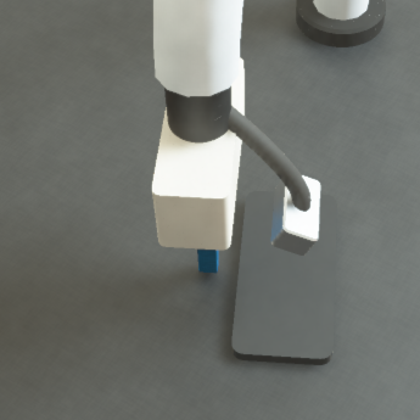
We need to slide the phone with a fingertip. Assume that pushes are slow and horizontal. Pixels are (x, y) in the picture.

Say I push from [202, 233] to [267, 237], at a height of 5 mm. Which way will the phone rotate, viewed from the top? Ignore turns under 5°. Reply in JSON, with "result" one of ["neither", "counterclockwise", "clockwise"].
{"result": "clockwise"}
